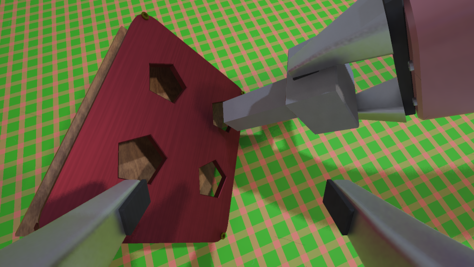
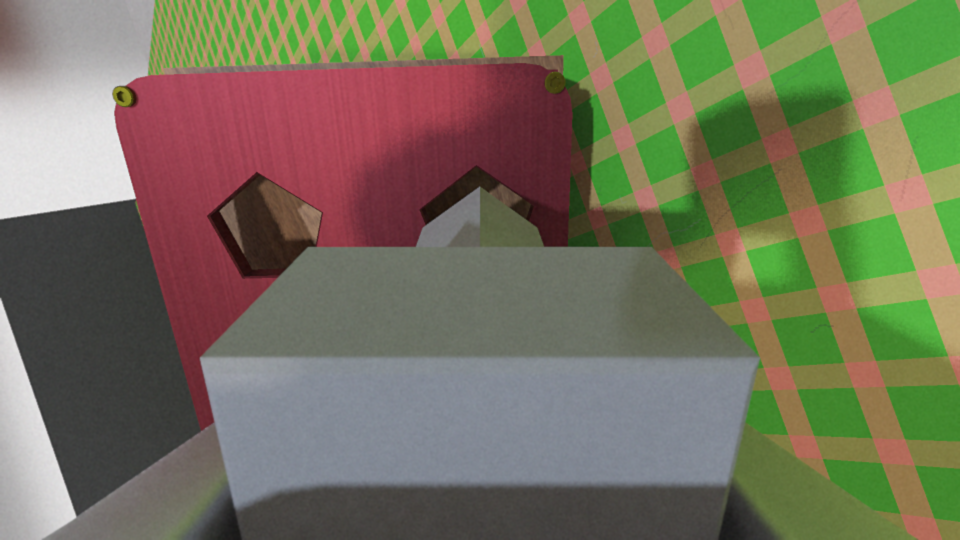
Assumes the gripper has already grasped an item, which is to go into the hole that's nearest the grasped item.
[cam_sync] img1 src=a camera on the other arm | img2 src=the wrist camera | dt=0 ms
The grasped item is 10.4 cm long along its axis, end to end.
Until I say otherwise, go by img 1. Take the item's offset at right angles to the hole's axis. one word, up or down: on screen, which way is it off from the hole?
down
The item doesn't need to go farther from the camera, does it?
Yes, it does.
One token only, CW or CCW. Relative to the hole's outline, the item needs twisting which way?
CCW
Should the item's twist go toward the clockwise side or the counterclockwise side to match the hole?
counterclockwise
